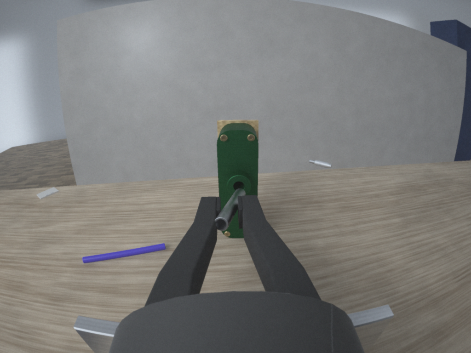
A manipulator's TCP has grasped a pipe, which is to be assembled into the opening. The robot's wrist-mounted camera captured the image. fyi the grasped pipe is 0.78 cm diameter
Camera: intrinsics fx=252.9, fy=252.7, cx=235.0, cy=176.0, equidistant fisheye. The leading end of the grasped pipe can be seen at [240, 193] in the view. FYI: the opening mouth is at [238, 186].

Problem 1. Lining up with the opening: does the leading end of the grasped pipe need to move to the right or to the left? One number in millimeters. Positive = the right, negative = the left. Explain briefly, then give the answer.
Tip at [240, 193], opening at [238, 186]
Gap along the axis ≈ 5.9 mm
Pushed straight in, it lands at [240, 190]
Its miss has a component of 1.3 px to the right
Scale that way ≈ 1.36 px/mm
Offset = 1.3 / 1.36 = 1.0 mm
Final answer: -1.0

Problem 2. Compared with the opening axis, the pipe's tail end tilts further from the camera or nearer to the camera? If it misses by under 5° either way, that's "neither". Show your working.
Tip at [240, 193]
50 mm back along its center line: [223, 221]
If it were straight, that would be at [239, 233]
The difference has a component of 11.2 px nearer to the camera
At about 1.54 px/mm, that's 11.2 / 1.54 = 7.3 mm
Its tail end leans asin(7.3 / 50) = 8° that way, so its tip points further from the camera
Final answer: nearer

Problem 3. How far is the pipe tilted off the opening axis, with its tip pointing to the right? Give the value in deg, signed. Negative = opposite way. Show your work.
Tip at [240, 193]
50 mm back along its center line: [223, 221]
If it were straight, that would be at [239, 233]
The difference has a component of 16.9 px to the left
At about 1.86 px/mm, that's 16.9 / 1.86 = 9.1 mm
Its tail end leans asin(9.1 / 50) = 10° that way, so its tip points to the right
Final answer: 10
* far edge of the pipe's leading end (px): [240, 198]
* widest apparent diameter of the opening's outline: 11 px
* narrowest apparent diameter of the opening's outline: 10 px
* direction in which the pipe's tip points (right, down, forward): [0.20, -0.23, 0.95]
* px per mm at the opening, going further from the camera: 1.2
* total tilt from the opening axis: 13°
